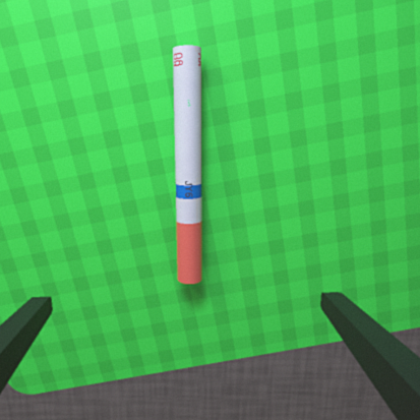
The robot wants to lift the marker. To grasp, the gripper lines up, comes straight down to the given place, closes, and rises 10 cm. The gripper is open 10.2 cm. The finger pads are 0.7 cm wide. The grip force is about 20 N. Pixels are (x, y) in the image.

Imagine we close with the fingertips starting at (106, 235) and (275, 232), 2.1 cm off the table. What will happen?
The fingers miss it, and close on air.
